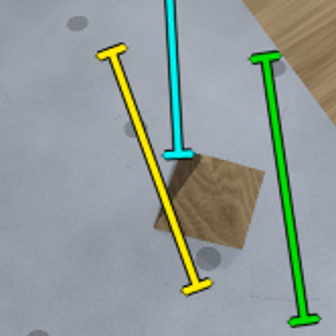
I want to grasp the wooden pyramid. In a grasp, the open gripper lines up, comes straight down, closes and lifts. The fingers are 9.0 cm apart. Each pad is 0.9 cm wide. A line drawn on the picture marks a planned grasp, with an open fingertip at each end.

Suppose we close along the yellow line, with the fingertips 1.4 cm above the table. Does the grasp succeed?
No.
